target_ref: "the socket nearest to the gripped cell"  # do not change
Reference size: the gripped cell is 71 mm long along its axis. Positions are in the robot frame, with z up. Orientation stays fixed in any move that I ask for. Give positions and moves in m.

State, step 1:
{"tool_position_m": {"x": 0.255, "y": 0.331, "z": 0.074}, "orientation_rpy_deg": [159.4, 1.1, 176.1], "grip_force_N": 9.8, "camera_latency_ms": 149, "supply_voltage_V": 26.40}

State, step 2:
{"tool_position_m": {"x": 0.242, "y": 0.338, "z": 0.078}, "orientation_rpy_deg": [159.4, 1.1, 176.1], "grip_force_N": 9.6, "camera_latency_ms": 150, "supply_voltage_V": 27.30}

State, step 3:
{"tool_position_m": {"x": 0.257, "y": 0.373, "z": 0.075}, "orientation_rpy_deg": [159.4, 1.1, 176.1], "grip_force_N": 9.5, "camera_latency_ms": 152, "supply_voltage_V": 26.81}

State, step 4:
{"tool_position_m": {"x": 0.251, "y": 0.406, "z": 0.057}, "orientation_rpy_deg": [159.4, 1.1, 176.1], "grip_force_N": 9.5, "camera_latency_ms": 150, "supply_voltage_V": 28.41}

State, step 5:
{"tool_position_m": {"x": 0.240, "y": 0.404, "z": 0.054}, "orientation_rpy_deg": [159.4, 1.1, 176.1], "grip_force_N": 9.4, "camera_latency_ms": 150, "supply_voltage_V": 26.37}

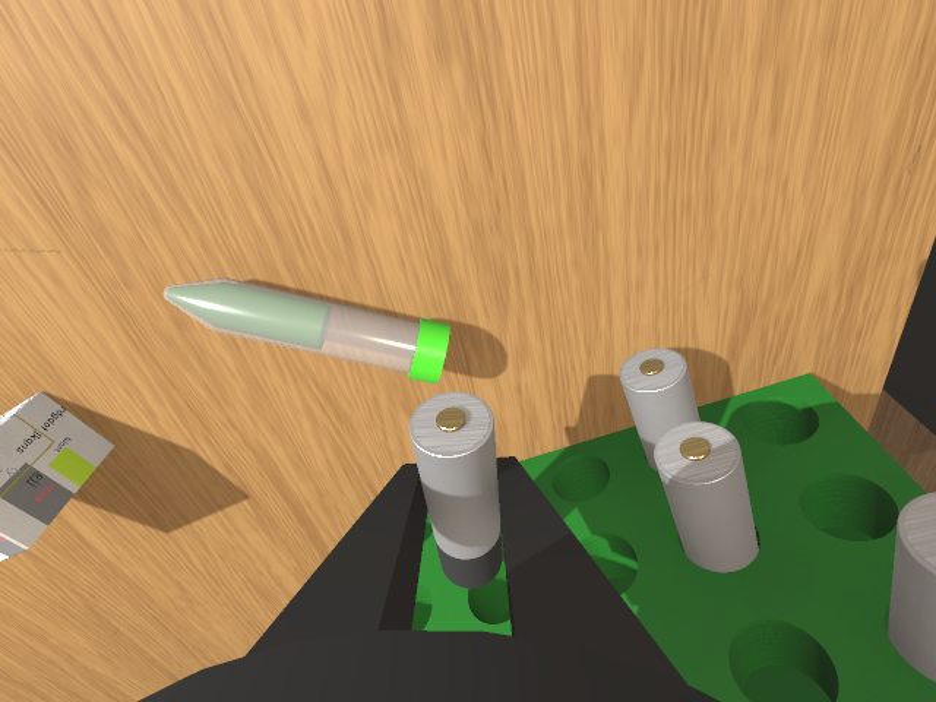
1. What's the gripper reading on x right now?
0.240
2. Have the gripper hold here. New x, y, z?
{"x": 0.240, "y": 0.404, "z": 0.054}
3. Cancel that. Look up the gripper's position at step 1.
{"x": 0.255, "y": 0.331, "z": 0.074}
